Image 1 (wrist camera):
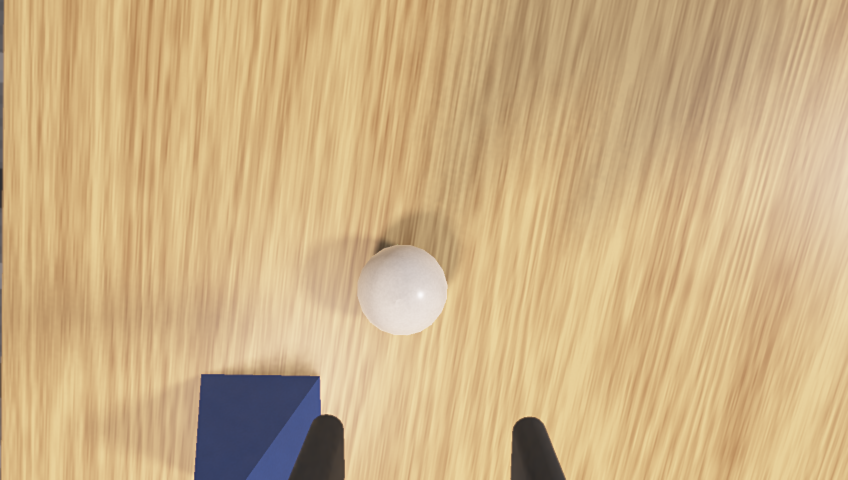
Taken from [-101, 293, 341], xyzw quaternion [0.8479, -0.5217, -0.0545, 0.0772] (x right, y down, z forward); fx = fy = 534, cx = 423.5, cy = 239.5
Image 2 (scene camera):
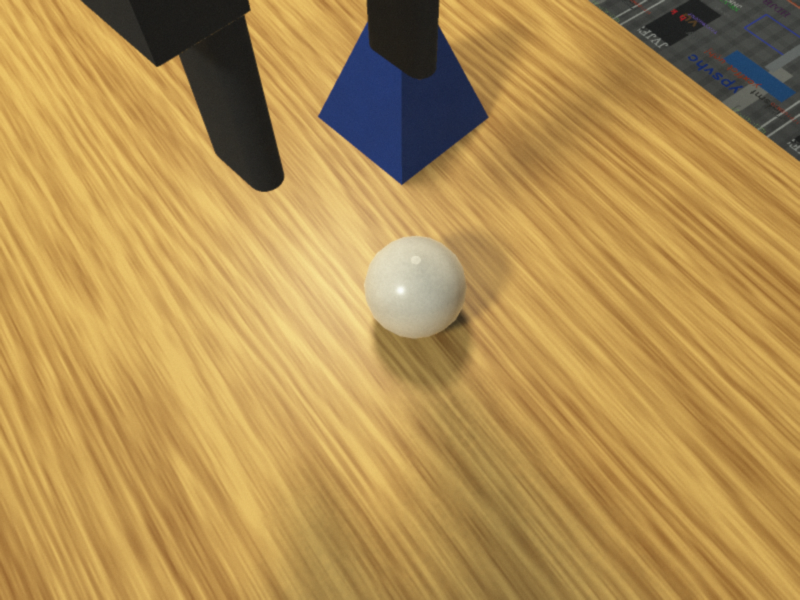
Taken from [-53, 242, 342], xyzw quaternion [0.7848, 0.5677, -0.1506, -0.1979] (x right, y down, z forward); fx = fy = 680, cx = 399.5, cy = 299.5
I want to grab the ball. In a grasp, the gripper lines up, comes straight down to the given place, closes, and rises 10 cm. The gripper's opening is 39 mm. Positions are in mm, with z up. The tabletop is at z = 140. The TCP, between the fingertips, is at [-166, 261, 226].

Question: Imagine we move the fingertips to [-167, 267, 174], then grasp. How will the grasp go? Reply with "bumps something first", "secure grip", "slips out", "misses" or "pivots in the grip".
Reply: misses

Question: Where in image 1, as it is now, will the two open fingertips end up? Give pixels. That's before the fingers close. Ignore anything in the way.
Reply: [352, 353] and [470, 355]

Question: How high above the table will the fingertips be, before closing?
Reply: 34 mm
